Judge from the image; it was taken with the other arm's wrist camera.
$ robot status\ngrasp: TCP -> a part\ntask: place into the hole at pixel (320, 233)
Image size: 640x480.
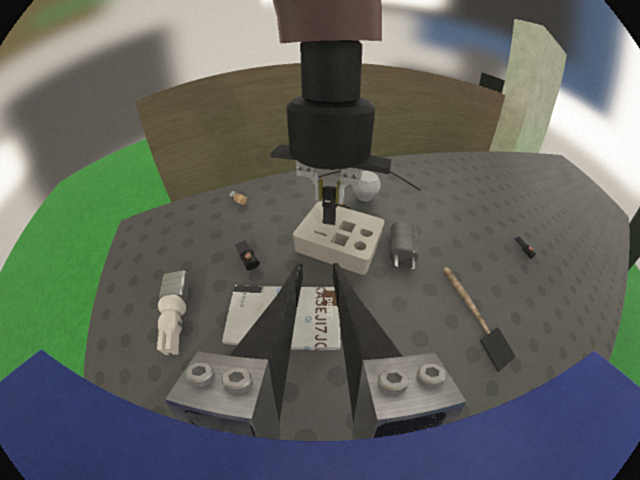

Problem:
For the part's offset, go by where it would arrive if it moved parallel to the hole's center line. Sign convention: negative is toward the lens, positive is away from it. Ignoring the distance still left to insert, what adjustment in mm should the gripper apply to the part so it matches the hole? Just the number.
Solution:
-8.7
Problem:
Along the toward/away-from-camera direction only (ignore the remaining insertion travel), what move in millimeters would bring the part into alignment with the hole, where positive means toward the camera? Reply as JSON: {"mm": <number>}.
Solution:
{"mm": 8.7}
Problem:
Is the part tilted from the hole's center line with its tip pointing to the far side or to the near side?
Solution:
Near side
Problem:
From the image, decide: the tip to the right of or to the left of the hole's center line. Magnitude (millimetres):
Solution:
Right, 9.3 mm
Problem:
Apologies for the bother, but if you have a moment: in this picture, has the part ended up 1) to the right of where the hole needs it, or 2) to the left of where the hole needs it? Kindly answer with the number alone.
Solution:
1
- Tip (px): (329, 224)
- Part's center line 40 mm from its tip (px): (329, 188)
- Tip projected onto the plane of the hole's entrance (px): (329, 227)
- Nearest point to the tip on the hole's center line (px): (320, 229)
